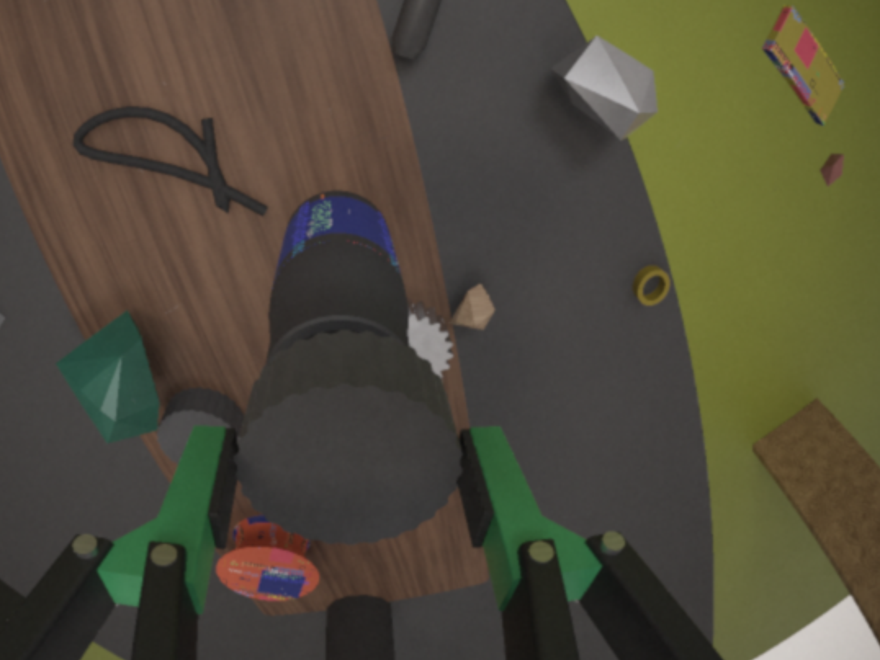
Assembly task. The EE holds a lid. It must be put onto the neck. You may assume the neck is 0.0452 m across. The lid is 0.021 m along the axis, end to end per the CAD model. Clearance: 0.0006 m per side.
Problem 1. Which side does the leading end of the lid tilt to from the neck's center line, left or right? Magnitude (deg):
Right, 1 degree
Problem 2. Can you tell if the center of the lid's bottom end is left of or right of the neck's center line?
Right
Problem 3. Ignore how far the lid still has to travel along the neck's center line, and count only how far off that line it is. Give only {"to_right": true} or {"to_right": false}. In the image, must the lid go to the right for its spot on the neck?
{"to_right": false}
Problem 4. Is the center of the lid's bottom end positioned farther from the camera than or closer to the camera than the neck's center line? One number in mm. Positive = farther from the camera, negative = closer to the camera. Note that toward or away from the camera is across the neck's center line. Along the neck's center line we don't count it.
-6.7
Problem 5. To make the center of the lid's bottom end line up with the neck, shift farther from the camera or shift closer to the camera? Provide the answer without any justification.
Farther
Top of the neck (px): (339, 383)
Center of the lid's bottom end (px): (348, 416)
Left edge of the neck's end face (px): (267, 384)
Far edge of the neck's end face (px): (341, 437)
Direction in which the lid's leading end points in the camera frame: [0.04, -0.43, 0.90]
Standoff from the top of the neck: 23.4 mm
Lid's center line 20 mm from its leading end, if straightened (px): (350, 473)
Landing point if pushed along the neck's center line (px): (346, 364)
